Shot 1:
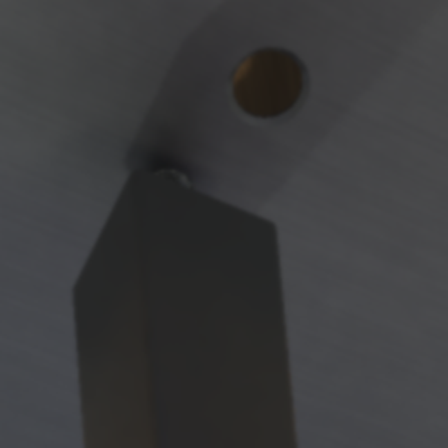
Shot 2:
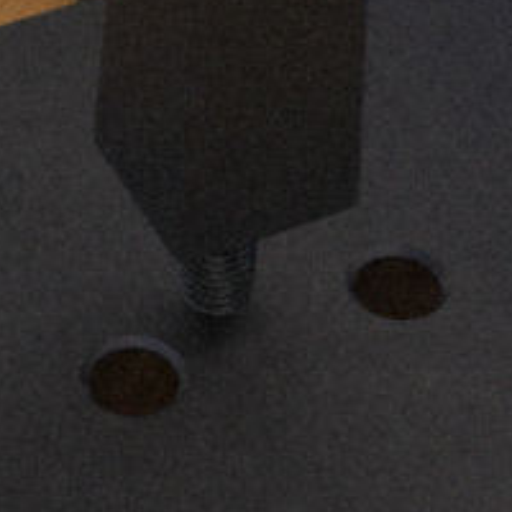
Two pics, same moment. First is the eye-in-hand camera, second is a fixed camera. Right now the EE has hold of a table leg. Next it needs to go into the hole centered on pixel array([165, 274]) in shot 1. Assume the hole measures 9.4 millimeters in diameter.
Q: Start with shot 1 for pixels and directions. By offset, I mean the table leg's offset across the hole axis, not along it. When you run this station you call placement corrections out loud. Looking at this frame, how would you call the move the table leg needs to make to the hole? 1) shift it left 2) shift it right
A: 1
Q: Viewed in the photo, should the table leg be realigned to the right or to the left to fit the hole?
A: Left
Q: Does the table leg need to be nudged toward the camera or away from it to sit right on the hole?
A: Away from it
